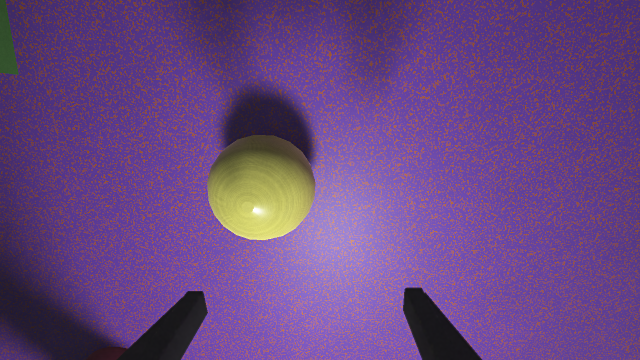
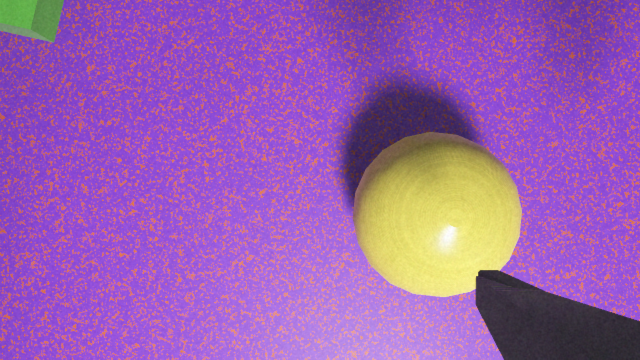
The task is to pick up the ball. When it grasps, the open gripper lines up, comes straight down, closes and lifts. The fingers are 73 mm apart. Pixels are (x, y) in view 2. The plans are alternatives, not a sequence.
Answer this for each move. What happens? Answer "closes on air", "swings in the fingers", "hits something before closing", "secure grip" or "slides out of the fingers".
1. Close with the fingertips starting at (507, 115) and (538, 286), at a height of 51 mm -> slides out of the fingers
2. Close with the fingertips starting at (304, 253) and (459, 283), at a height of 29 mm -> hits something before closing
